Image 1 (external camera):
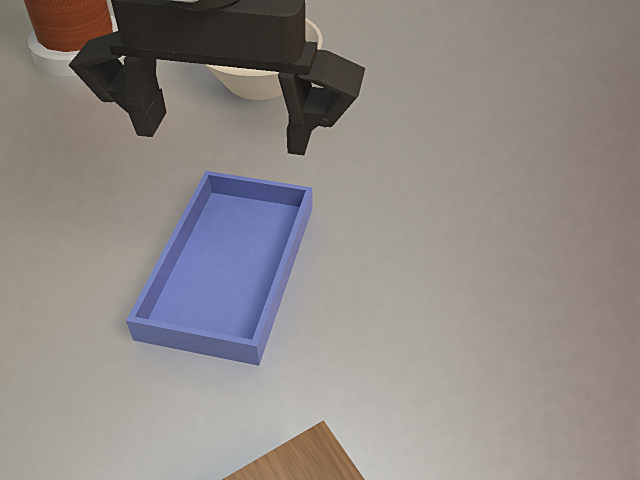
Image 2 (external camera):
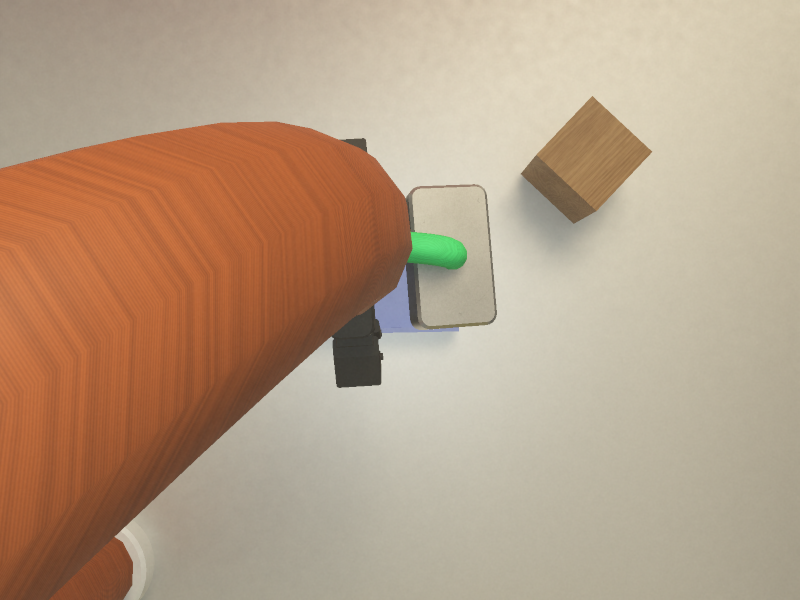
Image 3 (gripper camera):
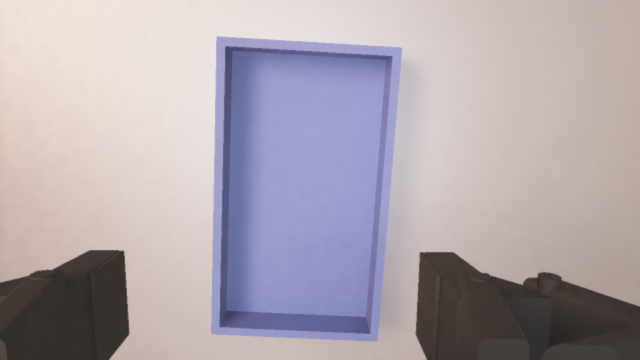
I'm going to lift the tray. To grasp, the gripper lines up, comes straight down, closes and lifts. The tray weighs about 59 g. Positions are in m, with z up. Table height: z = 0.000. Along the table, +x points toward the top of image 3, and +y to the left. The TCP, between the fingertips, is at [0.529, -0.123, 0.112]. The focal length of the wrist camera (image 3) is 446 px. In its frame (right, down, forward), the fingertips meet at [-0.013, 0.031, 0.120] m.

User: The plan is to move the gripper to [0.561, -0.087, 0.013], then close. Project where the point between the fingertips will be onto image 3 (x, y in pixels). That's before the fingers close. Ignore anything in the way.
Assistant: [212, 142]

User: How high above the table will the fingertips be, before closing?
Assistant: 0.013 m

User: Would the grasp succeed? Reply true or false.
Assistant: true

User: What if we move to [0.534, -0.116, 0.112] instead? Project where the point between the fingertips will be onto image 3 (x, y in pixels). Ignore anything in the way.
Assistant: [244, 273]

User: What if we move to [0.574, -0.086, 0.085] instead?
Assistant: [157, 118]

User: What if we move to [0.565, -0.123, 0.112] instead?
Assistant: [270, 158]

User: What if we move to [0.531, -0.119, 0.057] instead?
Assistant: [273, 227]

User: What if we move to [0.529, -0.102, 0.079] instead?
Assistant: [218, 253]

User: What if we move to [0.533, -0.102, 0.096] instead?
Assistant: [206, 259]
